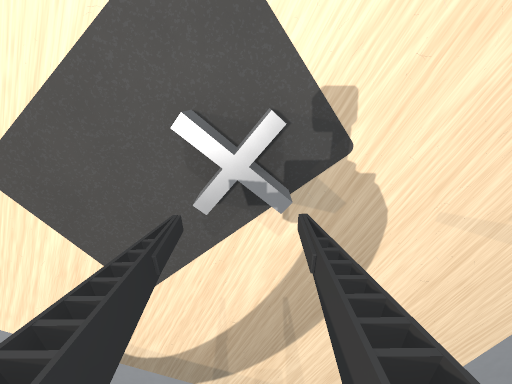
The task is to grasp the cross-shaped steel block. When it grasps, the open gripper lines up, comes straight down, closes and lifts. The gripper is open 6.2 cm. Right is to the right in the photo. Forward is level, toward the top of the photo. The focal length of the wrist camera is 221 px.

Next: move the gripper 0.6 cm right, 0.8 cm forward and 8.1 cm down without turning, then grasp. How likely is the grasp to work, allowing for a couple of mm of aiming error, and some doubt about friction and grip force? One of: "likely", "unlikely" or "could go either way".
could go either way

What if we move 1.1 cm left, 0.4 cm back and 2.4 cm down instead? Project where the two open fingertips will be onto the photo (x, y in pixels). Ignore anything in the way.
(178, 208) and (274, 207)

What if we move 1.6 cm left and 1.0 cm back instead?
(156, 238) and (268, 236)

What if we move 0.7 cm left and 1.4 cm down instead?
(178, 210) and (282, 208)

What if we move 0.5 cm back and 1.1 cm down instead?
(189, 220) and (294, 218)
